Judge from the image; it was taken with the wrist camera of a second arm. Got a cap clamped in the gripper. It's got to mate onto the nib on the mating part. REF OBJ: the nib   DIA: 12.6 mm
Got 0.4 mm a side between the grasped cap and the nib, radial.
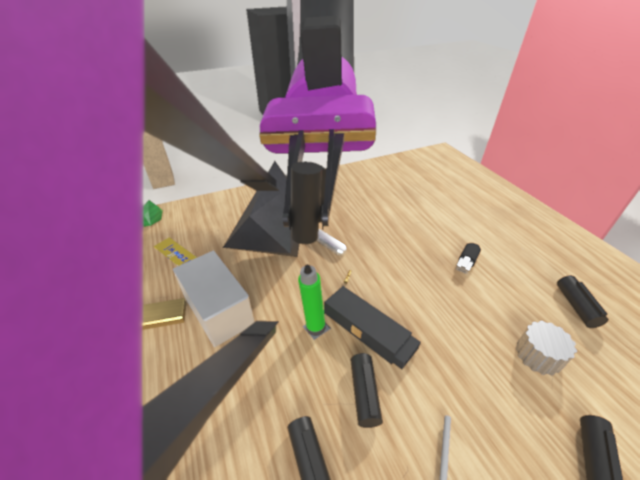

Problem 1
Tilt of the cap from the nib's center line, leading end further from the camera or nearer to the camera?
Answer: Nearer
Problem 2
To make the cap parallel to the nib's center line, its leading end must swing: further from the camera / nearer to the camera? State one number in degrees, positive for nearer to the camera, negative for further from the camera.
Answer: -7
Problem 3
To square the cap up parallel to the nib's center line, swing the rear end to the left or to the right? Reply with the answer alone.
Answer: Left
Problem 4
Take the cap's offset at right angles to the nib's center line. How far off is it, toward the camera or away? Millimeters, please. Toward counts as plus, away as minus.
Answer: +3 mm
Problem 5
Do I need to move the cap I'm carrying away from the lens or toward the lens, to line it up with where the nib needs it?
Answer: I need to move it away from the lens.
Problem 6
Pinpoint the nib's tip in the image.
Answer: (307, 266)
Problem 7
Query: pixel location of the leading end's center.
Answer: (304, 236)
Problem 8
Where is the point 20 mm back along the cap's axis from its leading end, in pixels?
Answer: (305, 209)
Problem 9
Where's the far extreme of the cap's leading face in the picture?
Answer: (303, 229)
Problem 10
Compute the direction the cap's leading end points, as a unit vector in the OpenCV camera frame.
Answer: [-0.05, 0.81, 0.59]
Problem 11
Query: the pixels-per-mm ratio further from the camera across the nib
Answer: 1.1
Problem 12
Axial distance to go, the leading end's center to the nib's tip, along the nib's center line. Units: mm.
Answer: 31 mm
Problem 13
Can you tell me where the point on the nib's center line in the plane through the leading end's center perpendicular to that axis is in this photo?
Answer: (302, 234)
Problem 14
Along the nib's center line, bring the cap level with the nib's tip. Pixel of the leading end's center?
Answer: (309, 268)
